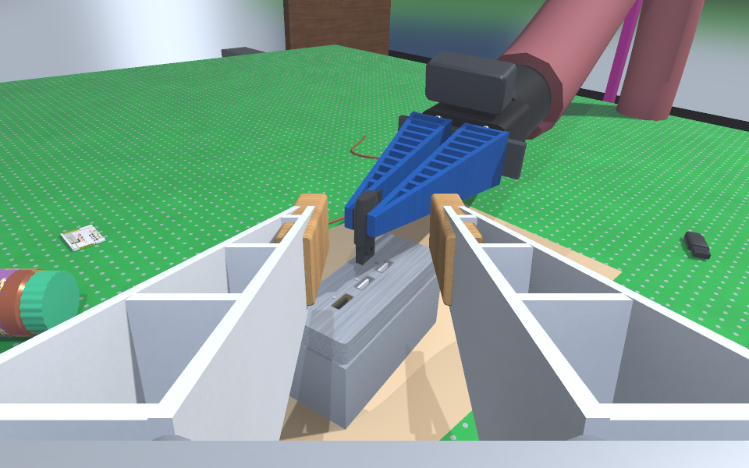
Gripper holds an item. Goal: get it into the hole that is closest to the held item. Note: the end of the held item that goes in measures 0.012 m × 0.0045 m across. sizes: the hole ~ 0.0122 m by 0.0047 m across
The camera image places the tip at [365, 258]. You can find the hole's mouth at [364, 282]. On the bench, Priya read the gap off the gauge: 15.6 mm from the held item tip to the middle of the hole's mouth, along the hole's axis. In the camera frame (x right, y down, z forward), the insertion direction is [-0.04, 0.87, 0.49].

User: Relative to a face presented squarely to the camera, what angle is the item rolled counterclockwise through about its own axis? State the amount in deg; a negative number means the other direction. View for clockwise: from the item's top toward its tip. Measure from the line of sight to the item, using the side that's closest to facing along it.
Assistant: -32
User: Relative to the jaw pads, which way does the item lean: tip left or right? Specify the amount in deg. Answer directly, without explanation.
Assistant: 0 deg
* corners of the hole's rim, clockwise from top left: [354, 286], [367, 276], [374, 278], [361, 289]
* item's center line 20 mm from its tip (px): [365, 226]
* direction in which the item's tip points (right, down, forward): [-0.03, 0.85, 0.53]
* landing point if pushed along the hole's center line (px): [364, 282]
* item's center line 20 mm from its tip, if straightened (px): [366, 225]
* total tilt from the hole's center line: 2 deg
